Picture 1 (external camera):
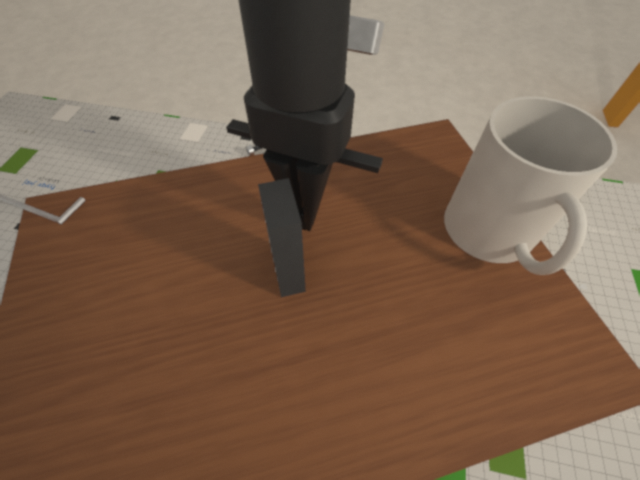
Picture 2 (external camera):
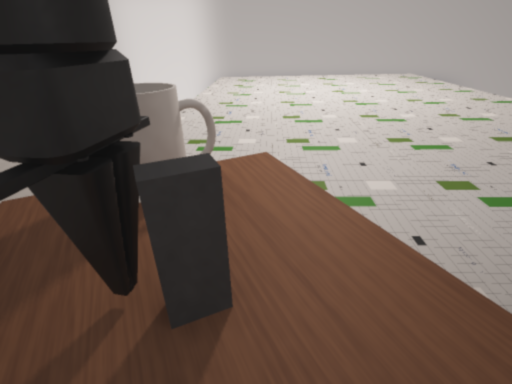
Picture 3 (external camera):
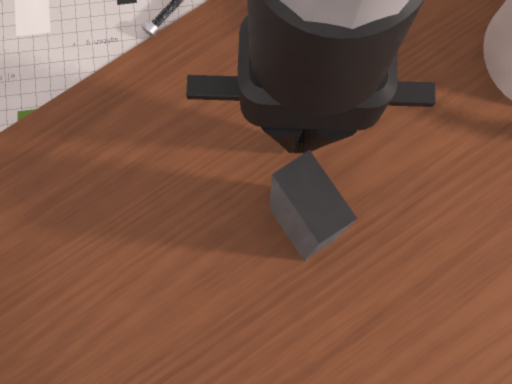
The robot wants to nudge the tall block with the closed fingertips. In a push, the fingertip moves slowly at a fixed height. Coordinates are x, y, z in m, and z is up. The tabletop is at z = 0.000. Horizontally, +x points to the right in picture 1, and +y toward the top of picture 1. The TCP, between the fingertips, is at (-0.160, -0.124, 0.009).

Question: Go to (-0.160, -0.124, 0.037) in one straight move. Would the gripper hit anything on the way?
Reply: No
